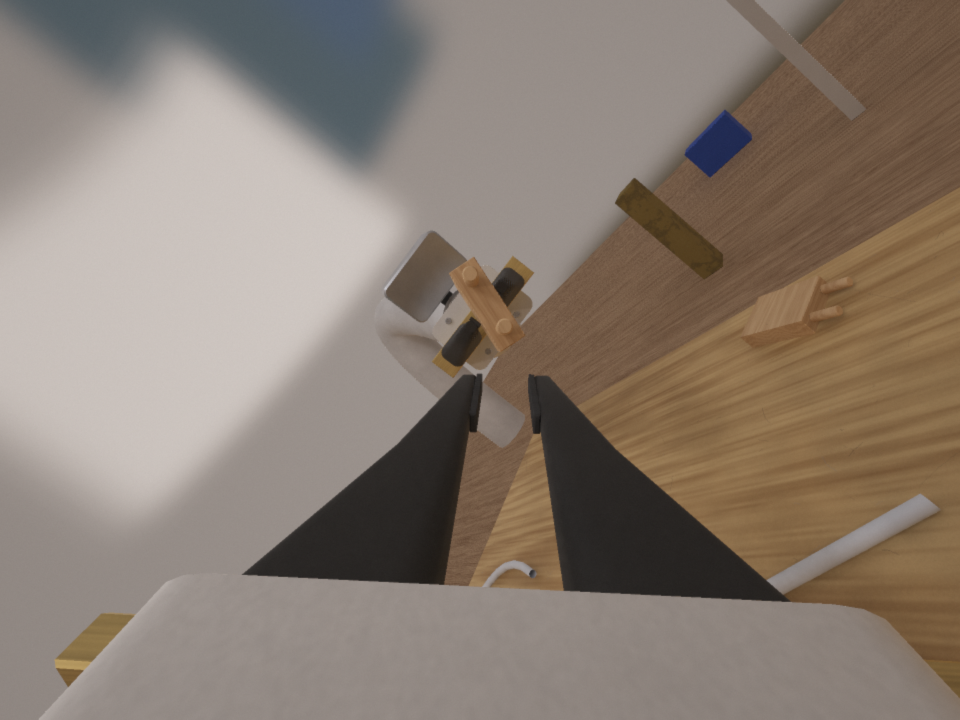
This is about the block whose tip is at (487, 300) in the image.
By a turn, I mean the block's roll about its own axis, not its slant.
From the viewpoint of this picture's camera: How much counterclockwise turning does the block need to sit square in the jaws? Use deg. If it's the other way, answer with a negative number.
+19

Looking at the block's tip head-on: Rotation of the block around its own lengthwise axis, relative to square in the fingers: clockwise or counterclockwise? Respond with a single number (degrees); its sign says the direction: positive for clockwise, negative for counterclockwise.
+19

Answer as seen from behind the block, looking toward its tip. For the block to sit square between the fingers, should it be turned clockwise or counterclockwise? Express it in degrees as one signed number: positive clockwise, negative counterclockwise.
+19

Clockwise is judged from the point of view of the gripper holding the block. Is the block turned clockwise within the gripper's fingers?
No
